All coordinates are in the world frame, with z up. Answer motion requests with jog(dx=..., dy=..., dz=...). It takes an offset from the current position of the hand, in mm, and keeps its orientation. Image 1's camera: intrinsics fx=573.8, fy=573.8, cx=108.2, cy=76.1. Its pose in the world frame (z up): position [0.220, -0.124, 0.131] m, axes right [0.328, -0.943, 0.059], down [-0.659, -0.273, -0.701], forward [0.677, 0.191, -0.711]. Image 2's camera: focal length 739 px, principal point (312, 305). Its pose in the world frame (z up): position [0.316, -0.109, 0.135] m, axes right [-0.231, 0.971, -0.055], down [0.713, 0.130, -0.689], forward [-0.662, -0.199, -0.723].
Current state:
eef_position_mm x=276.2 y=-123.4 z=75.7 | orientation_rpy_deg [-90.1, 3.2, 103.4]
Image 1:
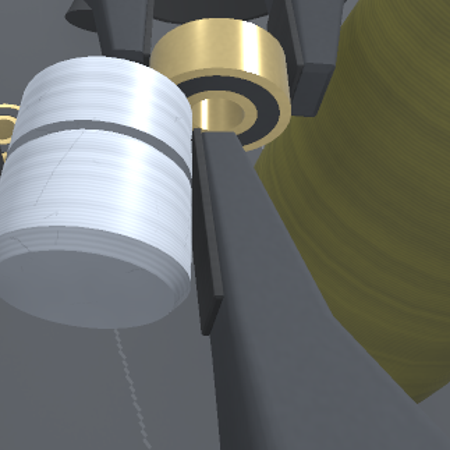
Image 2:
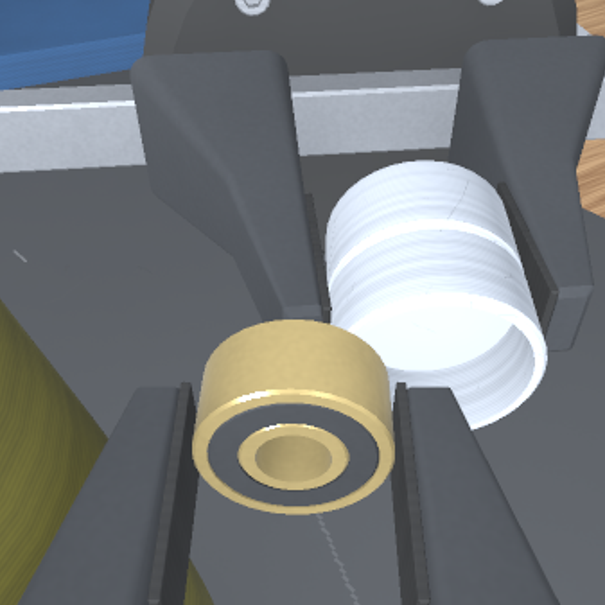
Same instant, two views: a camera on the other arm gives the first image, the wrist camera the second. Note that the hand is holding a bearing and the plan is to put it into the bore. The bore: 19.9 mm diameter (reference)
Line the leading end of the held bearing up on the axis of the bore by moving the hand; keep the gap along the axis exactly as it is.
jog(dx=-3.3, dy=14.1, dz=-0.6)
